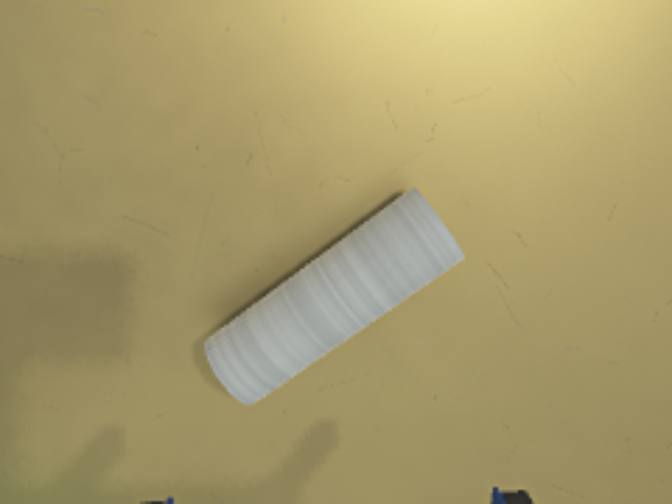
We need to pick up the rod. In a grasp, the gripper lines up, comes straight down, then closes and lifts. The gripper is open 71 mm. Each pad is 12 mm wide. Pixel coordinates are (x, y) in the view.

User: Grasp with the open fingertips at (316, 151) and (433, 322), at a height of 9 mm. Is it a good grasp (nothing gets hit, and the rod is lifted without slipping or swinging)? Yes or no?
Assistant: Yes
